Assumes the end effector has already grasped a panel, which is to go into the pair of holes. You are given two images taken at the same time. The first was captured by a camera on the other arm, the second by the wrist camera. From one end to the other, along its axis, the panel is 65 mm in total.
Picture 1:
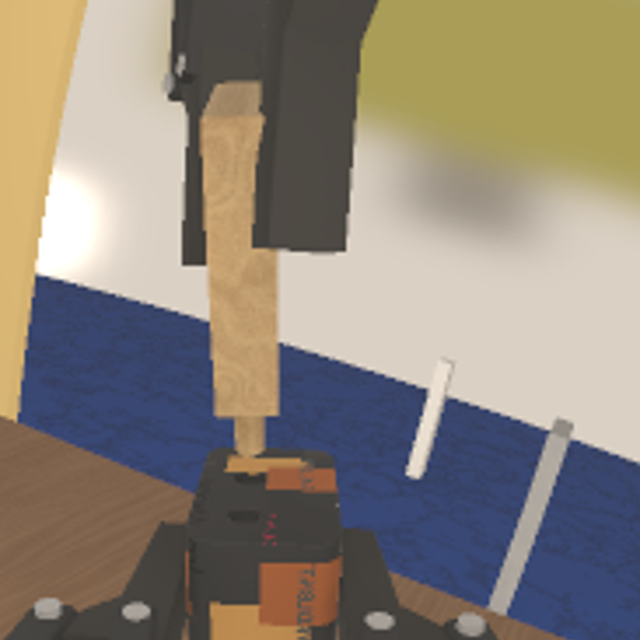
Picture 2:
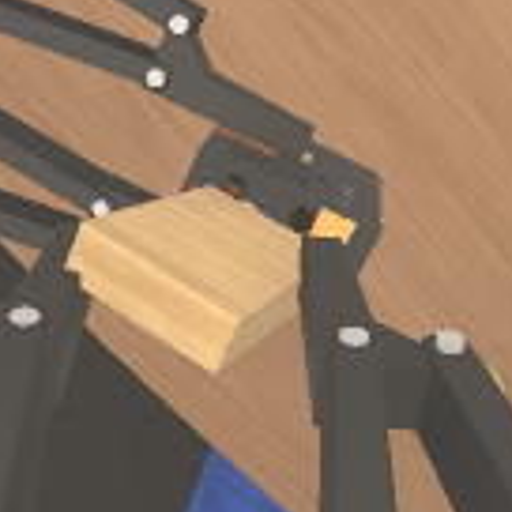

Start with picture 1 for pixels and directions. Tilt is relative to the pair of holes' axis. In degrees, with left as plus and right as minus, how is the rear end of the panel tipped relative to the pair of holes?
+2°
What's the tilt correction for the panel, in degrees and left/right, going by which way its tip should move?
2° left
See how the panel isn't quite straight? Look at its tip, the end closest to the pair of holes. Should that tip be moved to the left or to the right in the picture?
Left
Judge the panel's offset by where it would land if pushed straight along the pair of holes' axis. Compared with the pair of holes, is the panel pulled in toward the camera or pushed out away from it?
Pushed out
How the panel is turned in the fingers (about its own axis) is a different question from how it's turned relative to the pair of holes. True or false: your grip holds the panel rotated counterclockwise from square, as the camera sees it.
False
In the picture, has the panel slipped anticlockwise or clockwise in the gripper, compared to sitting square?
clockwise
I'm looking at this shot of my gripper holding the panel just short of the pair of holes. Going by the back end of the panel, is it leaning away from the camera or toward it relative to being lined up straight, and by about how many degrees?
Toward the camera, 16°
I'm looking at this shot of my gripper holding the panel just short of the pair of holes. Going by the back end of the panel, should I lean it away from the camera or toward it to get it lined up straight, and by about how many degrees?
Away from the camera, 16°
